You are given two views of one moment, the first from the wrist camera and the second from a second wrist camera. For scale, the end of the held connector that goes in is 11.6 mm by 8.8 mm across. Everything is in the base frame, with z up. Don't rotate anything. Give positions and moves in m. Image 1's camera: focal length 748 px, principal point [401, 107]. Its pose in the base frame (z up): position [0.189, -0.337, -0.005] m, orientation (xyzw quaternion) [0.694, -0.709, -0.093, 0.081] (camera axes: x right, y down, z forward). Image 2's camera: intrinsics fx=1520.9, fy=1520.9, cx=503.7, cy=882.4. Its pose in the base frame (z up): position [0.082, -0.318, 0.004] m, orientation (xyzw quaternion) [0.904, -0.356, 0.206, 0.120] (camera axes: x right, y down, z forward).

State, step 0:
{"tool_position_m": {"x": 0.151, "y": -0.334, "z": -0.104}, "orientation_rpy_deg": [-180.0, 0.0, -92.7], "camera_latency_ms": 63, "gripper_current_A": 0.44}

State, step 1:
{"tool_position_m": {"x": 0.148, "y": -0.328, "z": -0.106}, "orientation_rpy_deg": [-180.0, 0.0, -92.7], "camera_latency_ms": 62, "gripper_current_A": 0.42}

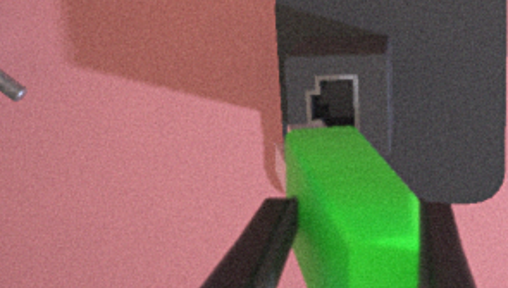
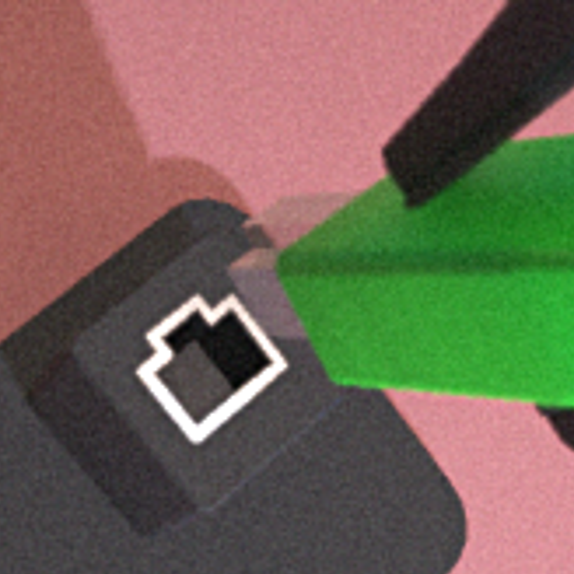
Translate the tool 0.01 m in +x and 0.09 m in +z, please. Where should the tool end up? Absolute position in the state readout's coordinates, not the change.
{"x": 0.158, "y": -0.328, "z": -0.016}
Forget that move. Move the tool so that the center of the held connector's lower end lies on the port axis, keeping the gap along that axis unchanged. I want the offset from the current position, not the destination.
{"x": 0.001, "y": -0.003, "z": 0.000}
